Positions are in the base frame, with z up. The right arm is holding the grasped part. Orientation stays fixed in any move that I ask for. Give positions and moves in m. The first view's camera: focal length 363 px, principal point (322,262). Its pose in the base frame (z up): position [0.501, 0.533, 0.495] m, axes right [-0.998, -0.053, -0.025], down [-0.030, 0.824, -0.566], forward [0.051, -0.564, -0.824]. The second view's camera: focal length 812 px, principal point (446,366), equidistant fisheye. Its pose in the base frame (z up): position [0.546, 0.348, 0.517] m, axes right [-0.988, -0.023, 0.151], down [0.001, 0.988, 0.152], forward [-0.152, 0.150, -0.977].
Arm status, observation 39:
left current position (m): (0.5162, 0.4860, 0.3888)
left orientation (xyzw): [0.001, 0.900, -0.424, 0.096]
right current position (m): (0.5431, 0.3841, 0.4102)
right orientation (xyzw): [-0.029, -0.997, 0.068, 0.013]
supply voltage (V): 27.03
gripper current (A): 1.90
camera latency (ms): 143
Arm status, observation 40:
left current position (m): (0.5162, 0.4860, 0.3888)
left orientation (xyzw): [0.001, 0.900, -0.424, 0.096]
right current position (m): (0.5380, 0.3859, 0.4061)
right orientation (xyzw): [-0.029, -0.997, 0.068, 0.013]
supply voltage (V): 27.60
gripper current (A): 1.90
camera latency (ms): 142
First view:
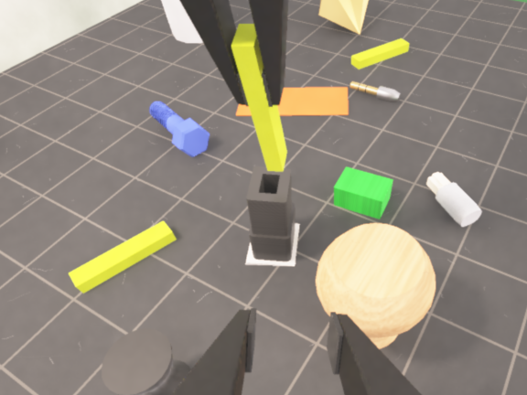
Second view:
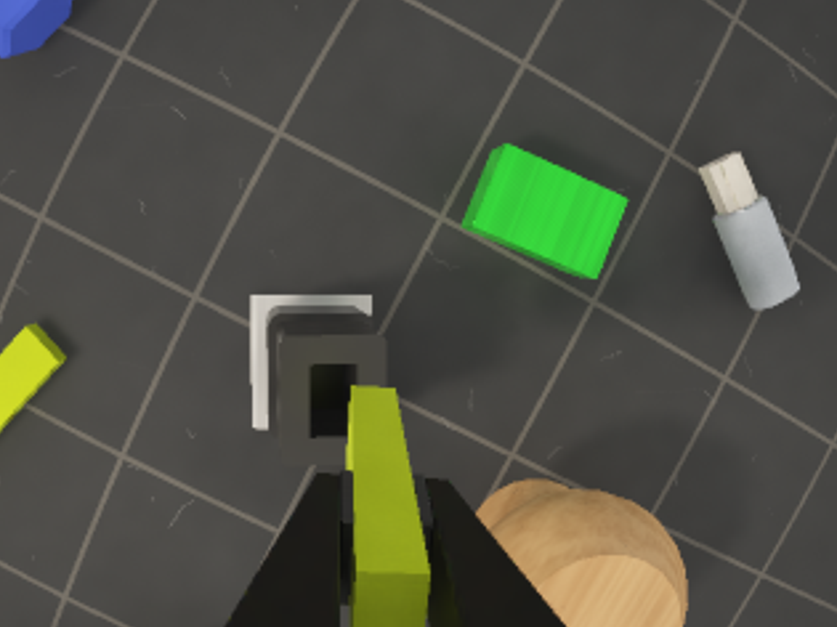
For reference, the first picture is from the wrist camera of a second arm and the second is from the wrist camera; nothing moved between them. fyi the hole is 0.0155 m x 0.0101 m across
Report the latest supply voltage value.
27.60 V

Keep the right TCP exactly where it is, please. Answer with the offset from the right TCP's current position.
(0.0000, 0.0000, 0.0000)

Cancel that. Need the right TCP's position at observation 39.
(0.5431, 0.3841, 0.4102)
